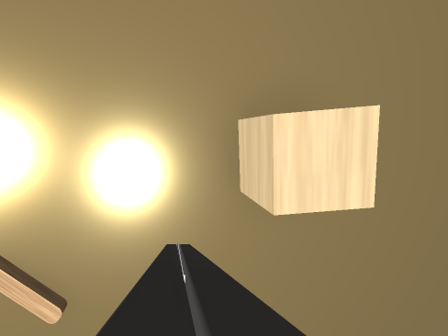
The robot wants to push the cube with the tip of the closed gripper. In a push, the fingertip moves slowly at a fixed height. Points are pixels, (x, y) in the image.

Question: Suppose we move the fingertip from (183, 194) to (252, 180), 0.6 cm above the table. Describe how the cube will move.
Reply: It slides, and turns counterclockwise by about 20° (seen from above).
